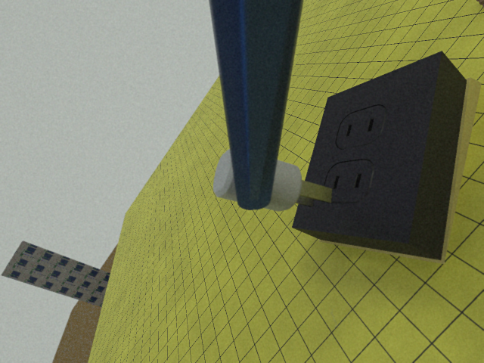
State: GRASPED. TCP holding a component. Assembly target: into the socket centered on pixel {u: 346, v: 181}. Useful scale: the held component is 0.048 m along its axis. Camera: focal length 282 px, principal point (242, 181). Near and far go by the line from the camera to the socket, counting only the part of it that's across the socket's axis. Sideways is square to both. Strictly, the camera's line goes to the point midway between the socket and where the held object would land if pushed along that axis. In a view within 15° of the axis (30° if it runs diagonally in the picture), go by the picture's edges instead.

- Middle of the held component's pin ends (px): (321, 198)
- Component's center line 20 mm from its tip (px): (283, 188)
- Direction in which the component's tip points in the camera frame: [0.91, 0.24, 0.33]
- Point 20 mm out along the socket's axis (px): (317, 164)
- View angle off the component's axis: 55°
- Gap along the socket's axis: 12.0 mm
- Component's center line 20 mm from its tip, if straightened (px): (289, 181)
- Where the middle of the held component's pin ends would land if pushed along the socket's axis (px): (339, 207)
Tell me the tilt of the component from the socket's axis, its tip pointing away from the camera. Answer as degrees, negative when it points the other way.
-5
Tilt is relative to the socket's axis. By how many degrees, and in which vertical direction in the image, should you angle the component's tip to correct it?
11° down
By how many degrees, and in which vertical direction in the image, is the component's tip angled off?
11° up
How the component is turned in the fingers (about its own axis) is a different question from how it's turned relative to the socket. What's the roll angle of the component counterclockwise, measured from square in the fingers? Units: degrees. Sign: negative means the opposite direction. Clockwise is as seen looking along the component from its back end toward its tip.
-24
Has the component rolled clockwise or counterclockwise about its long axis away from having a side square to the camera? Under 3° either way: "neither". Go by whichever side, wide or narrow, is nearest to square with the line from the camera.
Counterclockwise
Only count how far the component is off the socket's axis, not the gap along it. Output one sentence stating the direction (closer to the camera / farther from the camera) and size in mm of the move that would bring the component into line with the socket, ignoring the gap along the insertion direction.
Move it 5.0 mm farther from the camera.
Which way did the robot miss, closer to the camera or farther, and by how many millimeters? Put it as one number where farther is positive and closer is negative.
-5.0 mm
